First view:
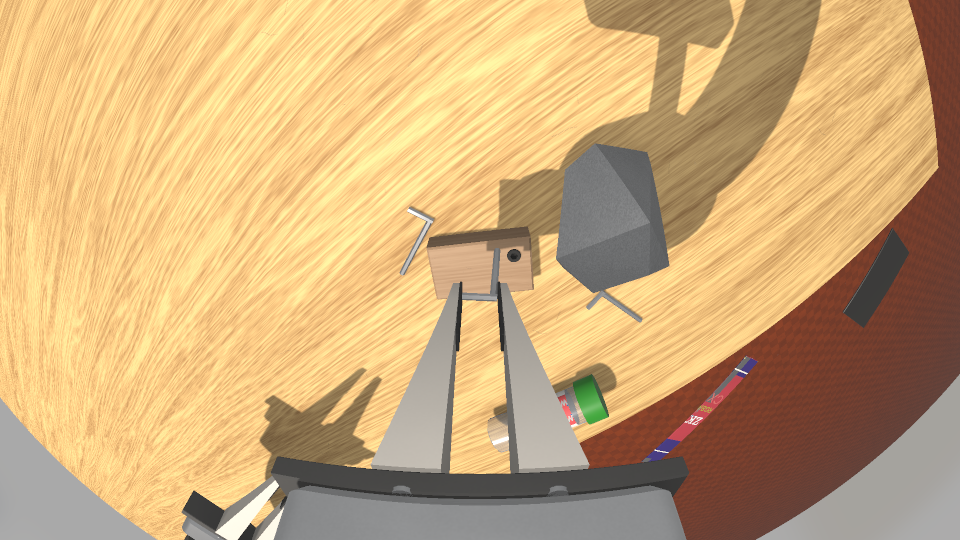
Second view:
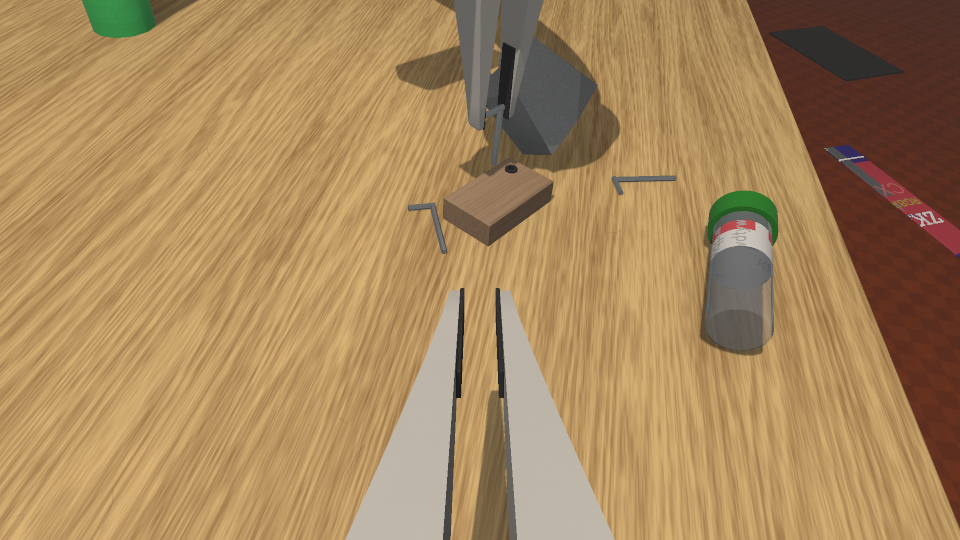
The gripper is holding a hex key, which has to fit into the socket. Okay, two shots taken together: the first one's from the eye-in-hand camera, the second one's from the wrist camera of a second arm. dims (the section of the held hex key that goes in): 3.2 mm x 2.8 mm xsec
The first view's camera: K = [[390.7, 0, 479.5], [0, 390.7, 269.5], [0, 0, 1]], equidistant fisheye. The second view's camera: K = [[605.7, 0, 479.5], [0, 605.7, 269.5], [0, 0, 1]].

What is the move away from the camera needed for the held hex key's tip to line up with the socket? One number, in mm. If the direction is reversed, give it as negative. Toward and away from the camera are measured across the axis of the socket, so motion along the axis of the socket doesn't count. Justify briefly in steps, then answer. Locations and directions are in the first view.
The first view: tip at [497, 250], socket at [514, 256]
The second view: tip at [493, 164], socket at [511, 167]
Let g be the gap along the axis, d the offset away from the first view's camera, and s the offset to the right in the first view
s ≈ -8.1 mm
In the first view it looks -4.6 mm out along the axis: 0.45 g + 0.89 d + 0.04 s = -4.6
In the second view it looks 0.9 mm out along the axis: 0.83 g - 0.31 d + 0.47 s = 0.9
Solving: g = 3.3 mm, d = -6.5 mm
Answer: 6.5

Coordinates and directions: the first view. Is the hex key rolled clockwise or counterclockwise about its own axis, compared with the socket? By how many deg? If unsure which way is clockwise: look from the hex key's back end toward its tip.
Hard to tell from this view: somewhere between 23° clockwise and 18° counterclockwise. I'd look again from closer, or from another side.

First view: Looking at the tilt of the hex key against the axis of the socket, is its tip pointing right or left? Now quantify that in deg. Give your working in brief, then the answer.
Tip at [497, 250]
30 mm back along its center line: [494, 286]
If it were straight, that would be at [499, 279]
The difference has a component of 6.5 px left
At about 2.29 px/mm, that's 6.5 / 2.29 = 2.8 mm
Its back end leans asin(2.8 / 30) = 5° that way, so its tip points right
Answer: Right, 5°

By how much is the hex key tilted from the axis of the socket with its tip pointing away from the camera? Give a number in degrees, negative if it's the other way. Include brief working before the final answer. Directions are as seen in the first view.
Tip at [497, 250]
30 mm back along its center line: [494, 286]
If it were straight, that would be at [499, 279]
The difference has a component of 6.2 px away from the camera
At about 1.98 px/mm, that's 6.2 / 1.98 = 3.1 mm
Its back end leans asin(3.1 / 30) = 6° that way, so its tip points towards the camera
Answer: -6

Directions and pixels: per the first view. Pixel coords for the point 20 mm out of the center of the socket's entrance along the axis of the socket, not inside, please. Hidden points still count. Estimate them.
[517, 275]

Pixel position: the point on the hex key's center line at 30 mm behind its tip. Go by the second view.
[499, 120]

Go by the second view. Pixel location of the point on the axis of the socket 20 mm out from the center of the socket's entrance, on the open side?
[514, 136]

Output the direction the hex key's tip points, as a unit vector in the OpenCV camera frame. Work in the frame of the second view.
[-0.08, 0.61, 0.79]

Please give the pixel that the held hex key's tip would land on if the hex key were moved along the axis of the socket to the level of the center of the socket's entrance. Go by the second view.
[493, 169]

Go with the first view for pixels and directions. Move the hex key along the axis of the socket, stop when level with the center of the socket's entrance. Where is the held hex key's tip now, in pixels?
[496, 247]

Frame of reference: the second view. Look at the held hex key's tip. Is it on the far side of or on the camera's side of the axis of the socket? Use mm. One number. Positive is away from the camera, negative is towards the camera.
-3.0
